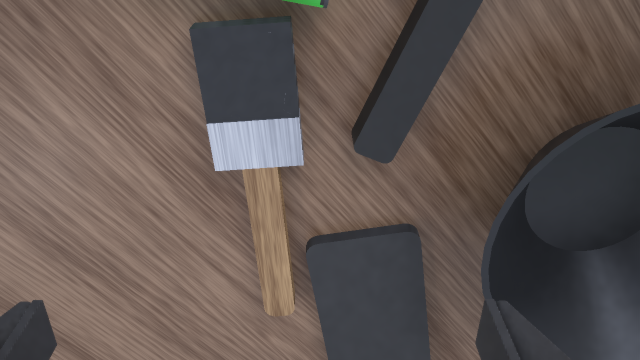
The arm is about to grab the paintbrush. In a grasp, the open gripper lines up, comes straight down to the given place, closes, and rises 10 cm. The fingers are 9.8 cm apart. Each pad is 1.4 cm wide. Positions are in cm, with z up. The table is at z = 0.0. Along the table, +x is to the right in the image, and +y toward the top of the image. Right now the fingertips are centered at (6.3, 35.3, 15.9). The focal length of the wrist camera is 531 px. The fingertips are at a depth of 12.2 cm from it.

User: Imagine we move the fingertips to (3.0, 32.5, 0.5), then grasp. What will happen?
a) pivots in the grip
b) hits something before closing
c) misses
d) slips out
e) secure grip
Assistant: e

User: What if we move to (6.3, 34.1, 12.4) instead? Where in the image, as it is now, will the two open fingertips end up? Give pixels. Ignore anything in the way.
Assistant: (114, 266) and (443, 266)

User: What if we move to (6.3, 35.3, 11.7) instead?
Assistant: (112, 217) and (440, 218)

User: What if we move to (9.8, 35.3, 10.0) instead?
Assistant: (239, 188) and (537, 188)

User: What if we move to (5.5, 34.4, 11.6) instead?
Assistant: (94, 241) and (412, 241)

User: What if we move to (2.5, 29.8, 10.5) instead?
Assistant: (47, 325) and (314, 324)

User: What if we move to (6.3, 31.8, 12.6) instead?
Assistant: (123, 327) and (434, 326)
